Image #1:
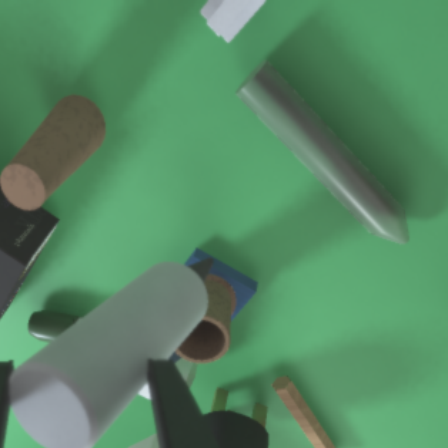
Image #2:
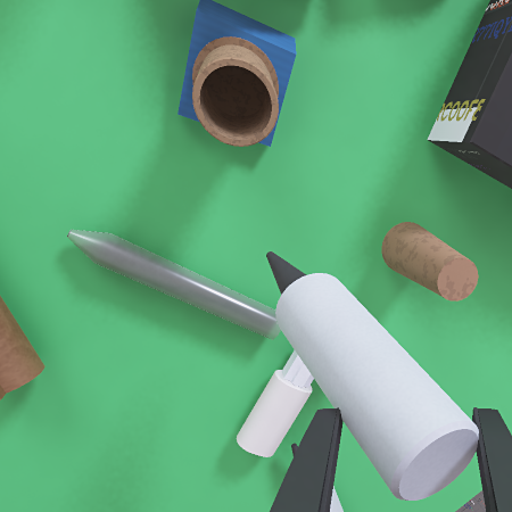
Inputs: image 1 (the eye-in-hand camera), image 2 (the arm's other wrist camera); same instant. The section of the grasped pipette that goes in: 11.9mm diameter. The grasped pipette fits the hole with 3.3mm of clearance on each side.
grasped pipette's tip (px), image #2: [270, 255]
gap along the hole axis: 0.0136 m
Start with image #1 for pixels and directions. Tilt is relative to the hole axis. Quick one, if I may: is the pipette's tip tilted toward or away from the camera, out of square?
Away
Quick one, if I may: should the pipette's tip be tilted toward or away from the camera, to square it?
Toward
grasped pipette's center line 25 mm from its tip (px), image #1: [179, 290]
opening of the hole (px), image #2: [236, 104]
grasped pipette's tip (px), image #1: [209, 261]
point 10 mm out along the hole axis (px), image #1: [198, 355]
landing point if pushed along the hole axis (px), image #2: [267, 235]
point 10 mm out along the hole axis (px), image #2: [236, 112]
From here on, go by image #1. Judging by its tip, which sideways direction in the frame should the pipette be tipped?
Left
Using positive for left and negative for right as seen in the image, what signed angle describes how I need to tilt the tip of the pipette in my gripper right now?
17°
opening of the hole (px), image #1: [199, 340]
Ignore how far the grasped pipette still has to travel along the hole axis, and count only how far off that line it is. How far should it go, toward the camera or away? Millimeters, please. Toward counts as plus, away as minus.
-38.7 mm
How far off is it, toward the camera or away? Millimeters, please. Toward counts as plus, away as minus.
+38.7 mm
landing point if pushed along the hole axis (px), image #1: [211, 244]
